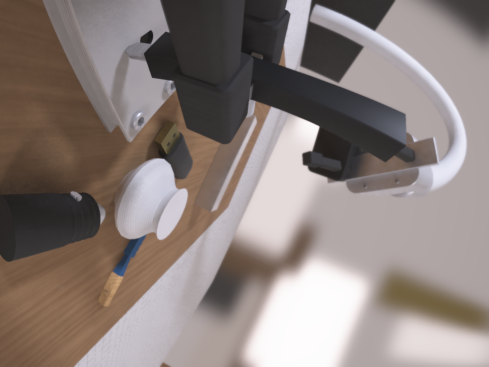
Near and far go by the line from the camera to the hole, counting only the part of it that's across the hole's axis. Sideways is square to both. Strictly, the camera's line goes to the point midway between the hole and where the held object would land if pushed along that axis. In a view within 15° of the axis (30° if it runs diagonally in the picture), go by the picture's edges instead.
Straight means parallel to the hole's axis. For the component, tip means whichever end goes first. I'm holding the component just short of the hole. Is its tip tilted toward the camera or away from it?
Toward the camera.
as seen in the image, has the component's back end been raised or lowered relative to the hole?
it's been raised.
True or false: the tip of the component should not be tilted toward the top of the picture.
False
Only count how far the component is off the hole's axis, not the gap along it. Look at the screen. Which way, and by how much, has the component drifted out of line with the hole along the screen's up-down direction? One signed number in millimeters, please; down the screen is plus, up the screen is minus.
+3.9 mm
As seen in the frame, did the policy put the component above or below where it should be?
Below
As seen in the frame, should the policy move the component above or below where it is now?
Above
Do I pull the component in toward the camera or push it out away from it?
Push it out away from the camera, 6.5 mm.
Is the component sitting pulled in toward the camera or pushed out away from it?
Pulled in toward the camera, 6.5 mm.
